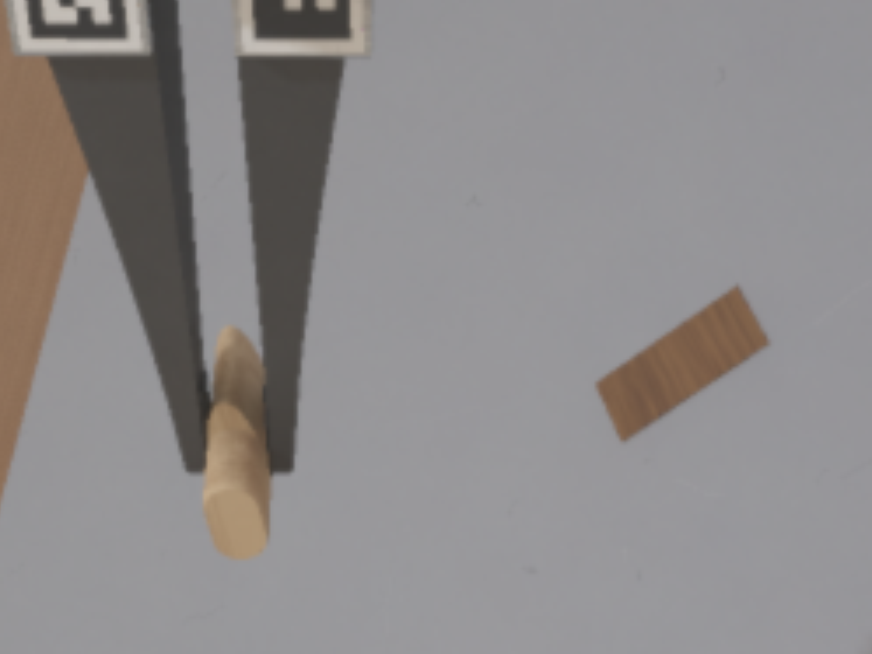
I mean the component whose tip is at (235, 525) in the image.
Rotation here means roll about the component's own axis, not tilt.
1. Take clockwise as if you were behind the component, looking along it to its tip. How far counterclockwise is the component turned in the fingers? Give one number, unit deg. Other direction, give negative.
-9
